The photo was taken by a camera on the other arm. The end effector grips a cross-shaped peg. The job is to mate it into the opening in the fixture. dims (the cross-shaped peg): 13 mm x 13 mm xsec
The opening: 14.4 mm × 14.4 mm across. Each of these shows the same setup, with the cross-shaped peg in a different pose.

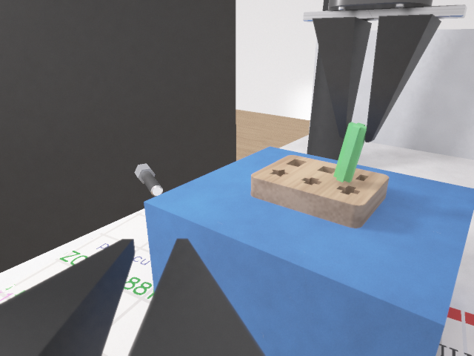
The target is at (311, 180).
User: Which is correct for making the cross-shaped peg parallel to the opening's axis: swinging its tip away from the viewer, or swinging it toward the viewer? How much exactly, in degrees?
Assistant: 3 degrees toward

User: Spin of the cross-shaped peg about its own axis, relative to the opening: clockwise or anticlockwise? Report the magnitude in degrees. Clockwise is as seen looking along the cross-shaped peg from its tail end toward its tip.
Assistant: 1 degree anticlockwise

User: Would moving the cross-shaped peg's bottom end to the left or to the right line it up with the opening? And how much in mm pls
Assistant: 22.6 mm left

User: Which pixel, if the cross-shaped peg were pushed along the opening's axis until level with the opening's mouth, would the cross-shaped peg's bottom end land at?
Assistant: (341, 183)

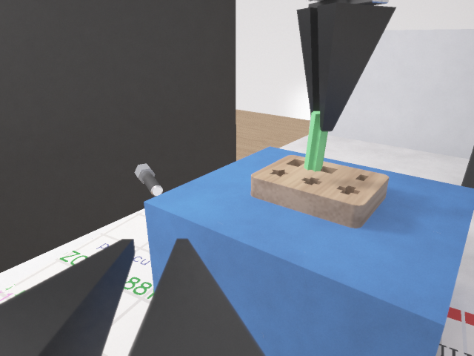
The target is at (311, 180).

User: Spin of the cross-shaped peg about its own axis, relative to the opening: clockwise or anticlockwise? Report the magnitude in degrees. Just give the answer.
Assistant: 32 degrees clockwise

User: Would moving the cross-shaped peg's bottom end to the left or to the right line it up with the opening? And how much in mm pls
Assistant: 0.2 mm left

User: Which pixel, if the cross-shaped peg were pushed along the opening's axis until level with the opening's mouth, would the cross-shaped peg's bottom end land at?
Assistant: (311, 180)
